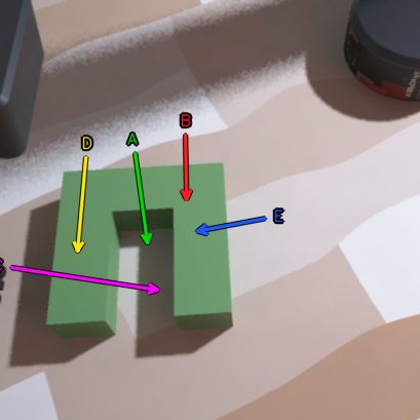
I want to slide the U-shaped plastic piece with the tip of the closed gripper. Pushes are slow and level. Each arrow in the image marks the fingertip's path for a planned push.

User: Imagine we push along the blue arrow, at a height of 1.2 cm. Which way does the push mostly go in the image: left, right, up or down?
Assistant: left

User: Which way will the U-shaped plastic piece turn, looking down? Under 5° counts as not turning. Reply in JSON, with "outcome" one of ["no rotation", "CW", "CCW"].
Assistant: {"outcome": "no rotation"}
